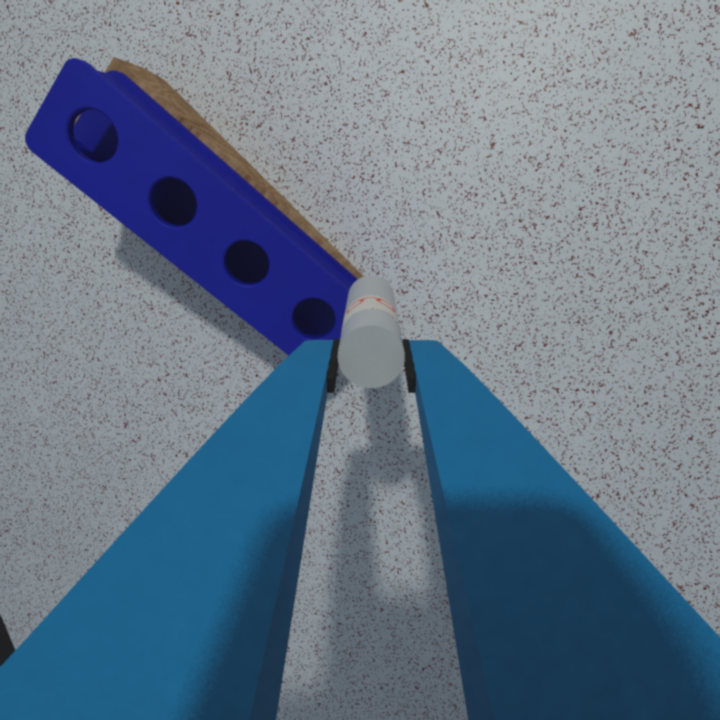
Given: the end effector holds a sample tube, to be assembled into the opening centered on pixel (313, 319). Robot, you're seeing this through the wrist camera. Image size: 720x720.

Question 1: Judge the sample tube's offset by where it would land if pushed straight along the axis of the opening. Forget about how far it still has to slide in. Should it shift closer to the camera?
No

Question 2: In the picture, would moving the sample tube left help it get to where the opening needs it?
Yes

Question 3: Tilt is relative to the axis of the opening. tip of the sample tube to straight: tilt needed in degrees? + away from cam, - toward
-1.6°

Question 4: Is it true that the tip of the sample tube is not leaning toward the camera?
Yes

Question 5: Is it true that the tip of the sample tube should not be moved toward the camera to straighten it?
No
